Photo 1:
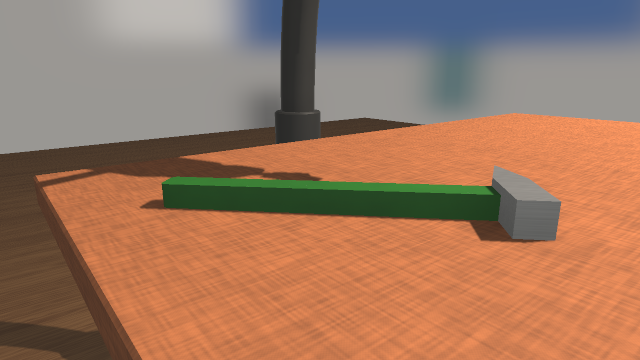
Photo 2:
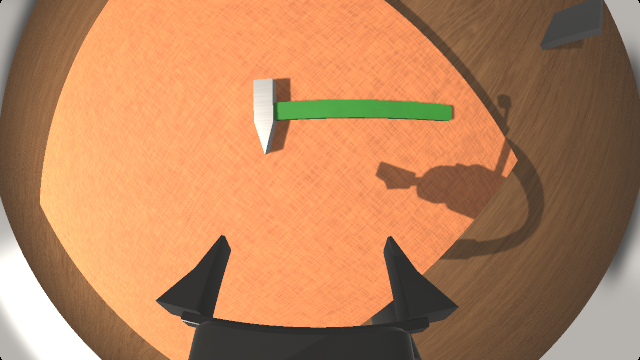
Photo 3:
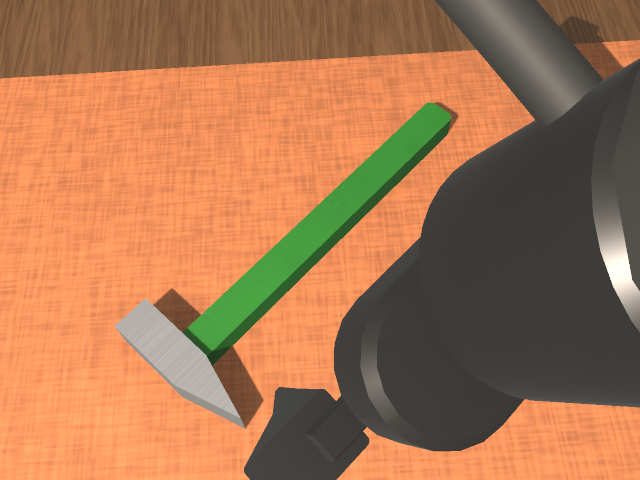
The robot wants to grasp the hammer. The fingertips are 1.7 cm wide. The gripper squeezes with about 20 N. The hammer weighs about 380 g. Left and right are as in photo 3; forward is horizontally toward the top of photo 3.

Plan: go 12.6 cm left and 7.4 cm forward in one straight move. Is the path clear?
Yes
